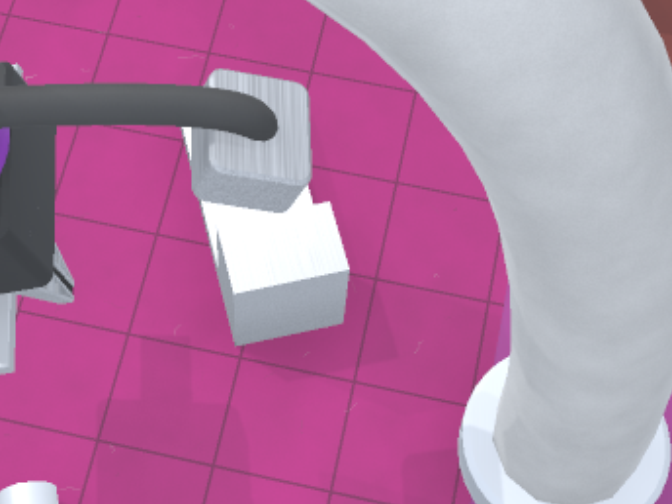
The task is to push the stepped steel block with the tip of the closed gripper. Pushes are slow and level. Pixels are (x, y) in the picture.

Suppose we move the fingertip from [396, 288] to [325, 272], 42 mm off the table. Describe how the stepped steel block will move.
It slides, and turns clockwise by about 10° (seen from above).
